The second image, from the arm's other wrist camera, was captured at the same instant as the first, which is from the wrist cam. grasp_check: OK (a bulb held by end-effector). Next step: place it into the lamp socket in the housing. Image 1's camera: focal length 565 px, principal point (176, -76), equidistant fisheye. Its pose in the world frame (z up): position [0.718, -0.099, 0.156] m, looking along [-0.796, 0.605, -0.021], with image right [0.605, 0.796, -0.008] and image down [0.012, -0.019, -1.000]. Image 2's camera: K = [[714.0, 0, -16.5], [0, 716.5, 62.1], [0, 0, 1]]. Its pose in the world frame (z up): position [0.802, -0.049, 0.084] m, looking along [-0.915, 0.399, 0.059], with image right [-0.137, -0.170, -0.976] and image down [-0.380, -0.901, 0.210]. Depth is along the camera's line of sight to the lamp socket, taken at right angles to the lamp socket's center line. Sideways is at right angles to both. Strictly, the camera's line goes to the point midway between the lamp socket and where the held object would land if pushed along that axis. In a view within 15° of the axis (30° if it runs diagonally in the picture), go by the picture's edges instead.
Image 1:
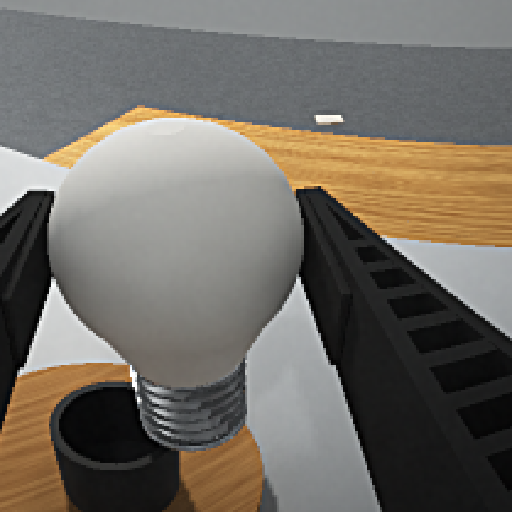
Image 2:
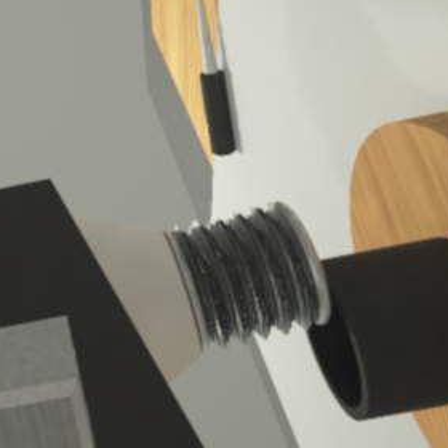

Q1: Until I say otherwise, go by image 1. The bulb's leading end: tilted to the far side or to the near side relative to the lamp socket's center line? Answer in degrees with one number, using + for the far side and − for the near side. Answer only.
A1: 0

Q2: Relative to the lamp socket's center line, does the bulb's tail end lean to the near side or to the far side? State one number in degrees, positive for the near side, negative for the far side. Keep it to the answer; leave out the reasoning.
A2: 0

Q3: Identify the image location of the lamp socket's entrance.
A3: (114, 423)

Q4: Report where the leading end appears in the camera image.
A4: (193, 415)

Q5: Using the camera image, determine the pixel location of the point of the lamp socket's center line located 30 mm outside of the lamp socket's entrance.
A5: (105, 343)

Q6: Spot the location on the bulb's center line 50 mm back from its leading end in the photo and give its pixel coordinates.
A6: (178, 263)

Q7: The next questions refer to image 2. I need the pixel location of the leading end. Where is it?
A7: (302, 259)

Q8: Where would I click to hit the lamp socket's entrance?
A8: (329, 338)

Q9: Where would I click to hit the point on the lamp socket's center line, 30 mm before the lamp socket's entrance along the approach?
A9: (187, 365)

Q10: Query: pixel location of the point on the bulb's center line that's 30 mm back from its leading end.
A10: (160, 296)

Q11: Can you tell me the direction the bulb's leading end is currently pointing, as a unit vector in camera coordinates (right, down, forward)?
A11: [0.96, -0.27, -0.08]

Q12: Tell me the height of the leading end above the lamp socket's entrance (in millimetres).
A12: 3.1 mm

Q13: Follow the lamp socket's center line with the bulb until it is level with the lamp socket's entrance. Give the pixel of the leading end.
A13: (318, 257)

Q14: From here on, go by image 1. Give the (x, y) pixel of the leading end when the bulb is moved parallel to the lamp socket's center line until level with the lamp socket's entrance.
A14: (193, 422)
